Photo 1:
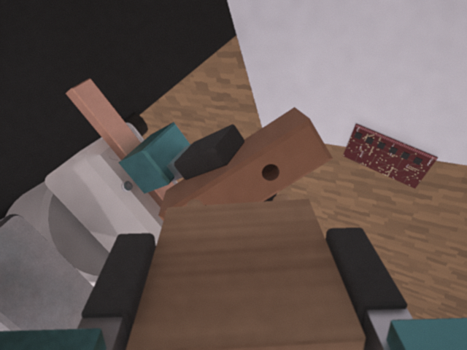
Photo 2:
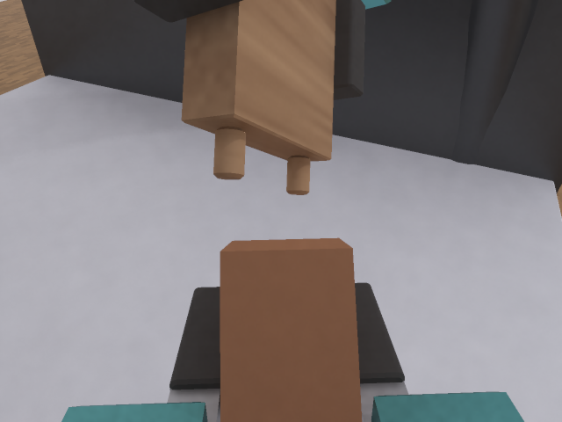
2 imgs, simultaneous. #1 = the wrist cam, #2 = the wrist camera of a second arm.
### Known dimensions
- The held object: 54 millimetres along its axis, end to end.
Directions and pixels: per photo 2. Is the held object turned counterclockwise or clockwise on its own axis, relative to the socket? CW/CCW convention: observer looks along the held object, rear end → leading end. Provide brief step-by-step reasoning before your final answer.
Across its leading end, its midline runs from (257, 187) to (279, 187)
Matched to the socket, that would run from (255, 186) to (280, 187)
So it's rolled about 29° clockwise
=> clockwise
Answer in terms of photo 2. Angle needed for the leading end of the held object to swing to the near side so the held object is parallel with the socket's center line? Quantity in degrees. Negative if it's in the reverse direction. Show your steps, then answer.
Leading end at (268, 187)
30 mm back along its center line: (273, 40)
If it were straight, that would be at (264, 47)
The difference has a component of 7.5 px to the near side
At about 2.62 px/mm, that's 7.5 / 2.62 = 2.9 mm
Its rear end leans asin(2.9 / 30) = 6° that way, so its leading end points to the far side
=> 6
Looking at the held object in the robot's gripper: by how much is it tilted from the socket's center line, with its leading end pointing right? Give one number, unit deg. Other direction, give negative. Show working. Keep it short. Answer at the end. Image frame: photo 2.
Leading end at (268, 187)
30 mm back along its center line: (273, 40)
If it were straight, that would be at (264, 47)
The difference has a component of 9.1 px right
At about 4.84 px/mm, that's 9.1 / 4.84 = 1.9 mm
Its rear end leans asin(1.9 / 30) = 4° that way, so its leading end points left
=> -4
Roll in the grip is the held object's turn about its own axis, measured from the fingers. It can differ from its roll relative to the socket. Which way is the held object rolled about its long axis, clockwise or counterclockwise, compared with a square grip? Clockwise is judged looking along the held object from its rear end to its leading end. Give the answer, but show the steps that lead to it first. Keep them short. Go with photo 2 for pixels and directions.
Across its leading end, its midline runs from (257, 187) to (279, 187)
Square in the fingers, that would run from (257, 187) to (278, 187)
So it's rolled about 2° counterclockwise
=> counterclockwise
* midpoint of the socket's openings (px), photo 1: (237, 192)
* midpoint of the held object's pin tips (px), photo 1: (238, 202)
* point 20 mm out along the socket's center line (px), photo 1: (242, 220)
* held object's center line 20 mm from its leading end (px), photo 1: (240, 242)
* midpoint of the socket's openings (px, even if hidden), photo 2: (281, 250)
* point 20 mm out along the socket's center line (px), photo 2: (278, 150)
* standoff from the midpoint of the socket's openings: 12.6 mm
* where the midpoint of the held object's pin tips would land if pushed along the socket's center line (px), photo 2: (269, 251)
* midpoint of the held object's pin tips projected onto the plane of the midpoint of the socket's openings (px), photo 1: (235, 187)
